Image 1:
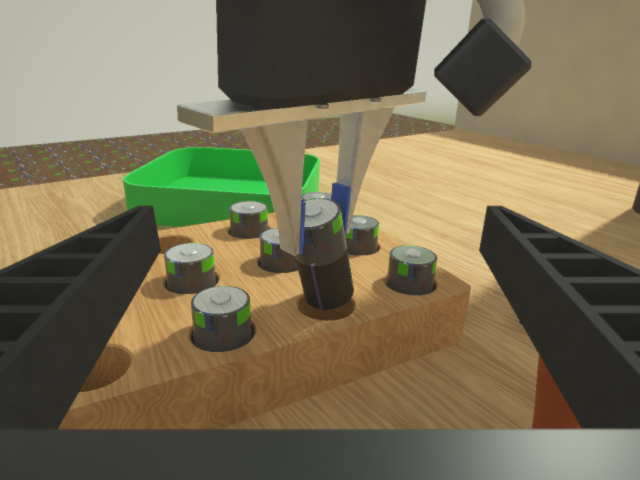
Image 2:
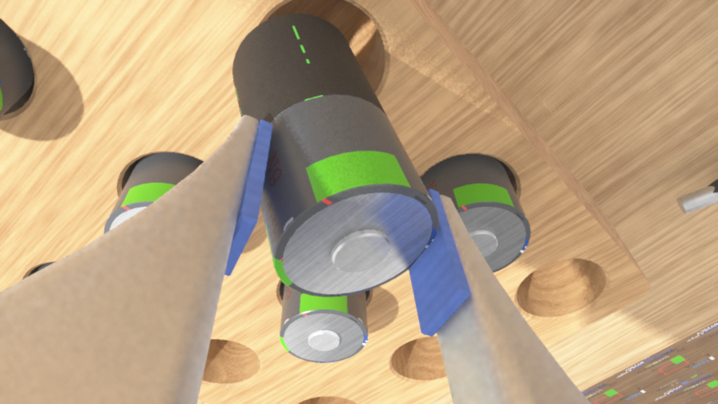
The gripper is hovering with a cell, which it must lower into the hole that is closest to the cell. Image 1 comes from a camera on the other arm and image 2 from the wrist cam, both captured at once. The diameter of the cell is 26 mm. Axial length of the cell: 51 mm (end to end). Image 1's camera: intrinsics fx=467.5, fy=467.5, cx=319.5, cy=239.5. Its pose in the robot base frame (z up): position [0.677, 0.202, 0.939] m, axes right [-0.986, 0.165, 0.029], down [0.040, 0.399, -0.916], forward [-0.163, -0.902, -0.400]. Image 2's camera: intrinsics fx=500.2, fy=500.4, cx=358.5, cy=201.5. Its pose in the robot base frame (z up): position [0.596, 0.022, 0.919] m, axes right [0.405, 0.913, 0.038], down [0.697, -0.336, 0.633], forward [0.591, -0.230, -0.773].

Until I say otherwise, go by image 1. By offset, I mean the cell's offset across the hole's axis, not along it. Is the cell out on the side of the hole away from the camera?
Yes
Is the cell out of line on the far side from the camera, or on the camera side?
On the far side from the camera, 5.6 mm.
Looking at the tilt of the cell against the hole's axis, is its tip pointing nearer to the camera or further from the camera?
Further
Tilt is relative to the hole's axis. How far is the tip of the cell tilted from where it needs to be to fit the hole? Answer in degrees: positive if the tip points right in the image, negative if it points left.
+11°
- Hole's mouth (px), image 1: [326, 304]
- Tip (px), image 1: [329, 292]
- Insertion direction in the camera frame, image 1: [-0.03, 0.92, 0.40]
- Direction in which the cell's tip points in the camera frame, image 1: [0.17, 0.80, 0.57]
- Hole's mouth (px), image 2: [320, 63]
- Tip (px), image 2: [293, 70]
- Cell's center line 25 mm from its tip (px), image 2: [320, 143]
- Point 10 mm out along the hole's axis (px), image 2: [319, 84]
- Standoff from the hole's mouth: 3.6 mm
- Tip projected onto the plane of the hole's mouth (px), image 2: [294, 63]
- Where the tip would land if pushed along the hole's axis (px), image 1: [329, 298]
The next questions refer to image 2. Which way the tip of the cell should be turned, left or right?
It should be turned to the right.
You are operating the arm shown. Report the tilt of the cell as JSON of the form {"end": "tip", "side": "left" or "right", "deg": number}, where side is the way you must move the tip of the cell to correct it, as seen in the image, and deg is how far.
{"end": "tip", "side": "right", "deg": 15}
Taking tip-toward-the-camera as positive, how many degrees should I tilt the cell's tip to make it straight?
-6 degrees
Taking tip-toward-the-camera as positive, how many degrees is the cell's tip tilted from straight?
6 degrees
